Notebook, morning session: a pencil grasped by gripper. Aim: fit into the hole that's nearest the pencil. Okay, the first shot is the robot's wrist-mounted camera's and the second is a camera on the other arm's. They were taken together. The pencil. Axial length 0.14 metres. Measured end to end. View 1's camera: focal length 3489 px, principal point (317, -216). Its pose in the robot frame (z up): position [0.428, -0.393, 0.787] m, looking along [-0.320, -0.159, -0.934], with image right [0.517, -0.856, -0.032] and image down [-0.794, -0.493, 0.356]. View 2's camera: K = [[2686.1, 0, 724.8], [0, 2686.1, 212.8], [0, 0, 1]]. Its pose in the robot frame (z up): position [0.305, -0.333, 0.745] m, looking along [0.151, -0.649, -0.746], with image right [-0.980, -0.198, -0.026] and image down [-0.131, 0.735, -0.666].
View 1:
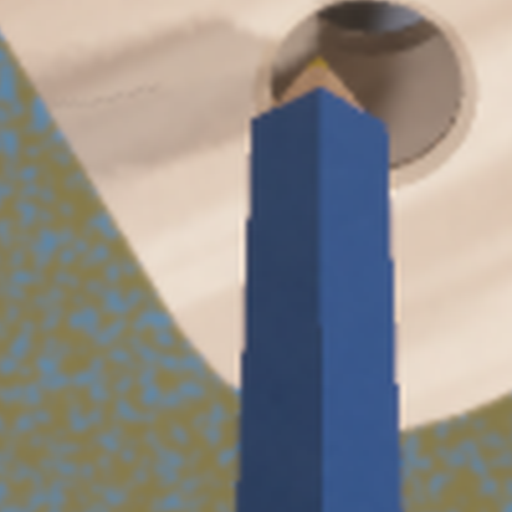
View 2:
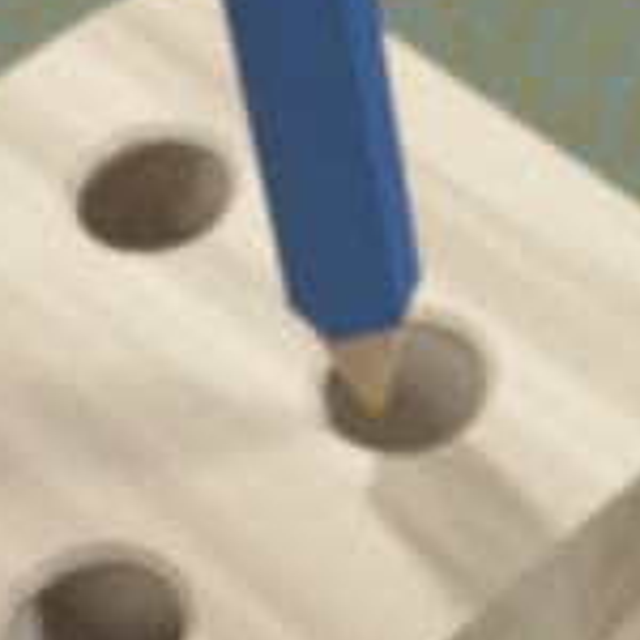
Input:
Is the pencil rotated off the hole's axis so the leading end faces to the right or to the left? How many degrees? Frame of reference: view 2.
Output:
0°

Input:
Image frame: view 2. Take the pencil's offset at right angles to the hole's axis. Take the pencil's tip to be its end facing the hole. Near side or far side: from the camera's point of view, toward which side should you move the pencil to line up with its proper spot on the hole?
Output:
Far side

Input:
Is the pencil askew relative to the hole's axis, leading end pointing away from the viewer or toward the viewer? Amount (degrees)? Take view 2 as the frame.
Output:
2° toward

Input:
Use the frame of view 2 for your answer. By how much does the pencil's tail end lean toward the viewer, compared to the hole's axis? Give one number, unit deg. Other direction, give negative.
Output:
-2
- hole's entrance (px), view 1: (366, 92)
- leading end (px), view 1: (317, 65)
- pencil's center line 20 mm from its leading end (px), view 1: (317, 237)
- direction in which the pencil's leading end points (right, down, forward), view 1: [0.00, -0.37, 0.93]
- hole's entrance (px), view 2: (402, 379)
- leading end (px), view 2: (377, 407)
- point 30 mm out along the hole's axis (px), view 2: (342, 54)
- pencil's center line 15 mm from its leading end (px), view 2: (347, 249)
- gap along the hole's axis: 0.0013 m
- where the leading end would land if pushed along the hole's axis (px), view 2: (379, 420)
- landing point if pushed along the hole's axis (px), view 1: (318, 55)
